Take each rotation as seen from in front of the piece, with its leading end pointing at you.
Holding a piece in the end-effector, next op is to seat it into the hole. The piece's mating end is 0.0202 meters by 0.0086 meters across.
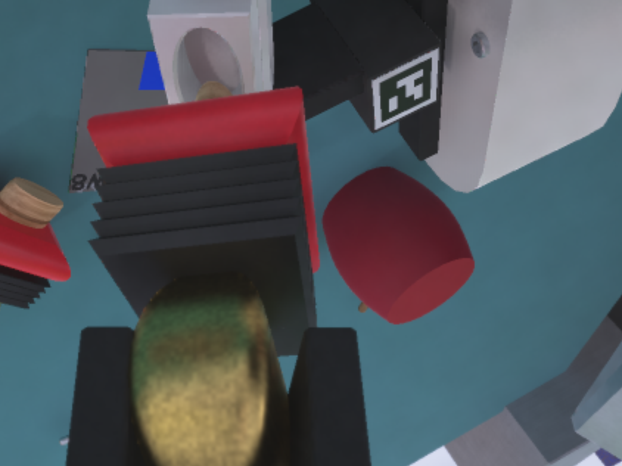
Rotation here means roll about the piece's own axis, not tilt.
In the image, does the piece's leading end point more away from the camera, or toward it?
Away
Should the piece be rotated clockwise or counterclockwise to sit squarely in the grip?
Counterclockwise
